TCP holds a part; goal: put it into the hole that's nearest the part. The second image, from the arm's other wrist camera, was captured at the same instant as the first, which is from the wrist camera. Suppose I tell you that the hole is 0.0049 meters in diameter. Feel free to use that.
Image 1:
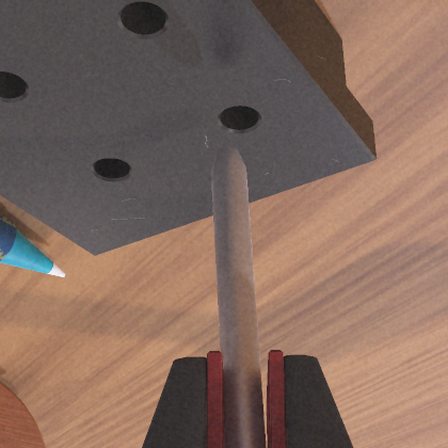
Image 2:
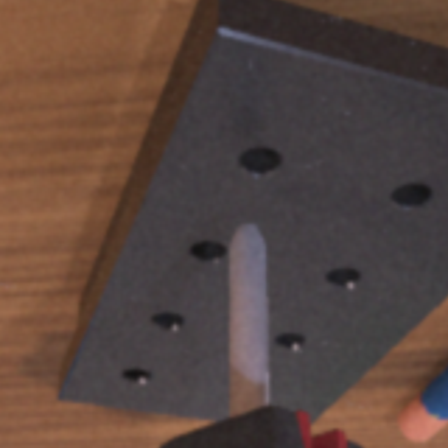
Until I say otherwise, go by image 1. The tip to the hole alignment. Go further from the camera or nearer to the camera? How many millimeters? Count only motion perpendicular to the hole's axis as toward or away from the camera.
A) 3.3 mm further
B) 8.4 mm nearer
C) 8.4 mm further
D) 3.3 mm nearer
A
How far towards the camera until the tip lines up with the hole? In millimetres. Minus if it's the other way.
-3.3
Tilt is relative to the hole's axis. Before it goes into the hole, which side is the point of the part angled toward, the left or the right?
It's angled toward the left.
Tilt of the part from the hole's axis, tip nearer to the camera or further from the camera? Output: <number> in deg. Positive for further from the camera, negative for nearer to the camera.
-1.4
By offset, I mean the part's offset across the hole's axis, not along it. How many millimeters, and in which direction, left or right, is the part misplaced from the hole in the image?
1.5 mm, left
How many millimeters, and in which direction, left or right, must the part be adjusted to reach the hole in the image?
1.5 mm, right
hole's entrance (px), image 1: (239, 120)
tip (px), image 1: (227, 152)
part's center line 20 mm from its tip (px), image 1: (237, 306)
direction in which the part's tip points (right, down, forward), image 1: [-0.06, -0.91, 0.41]
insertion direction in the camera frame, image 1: [-0.02, -0.90, 0.44]
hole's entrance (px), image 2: (260, 162)
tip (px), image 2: (247, 230)
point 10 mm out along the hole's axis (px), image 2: (261, 233)
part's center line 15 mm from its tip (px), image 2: (248, 340)
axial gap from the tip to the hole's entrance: 7.3 mm
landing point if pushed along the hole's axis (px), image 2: (247, 180)
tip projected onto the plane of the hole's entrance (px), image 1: (226, 103)
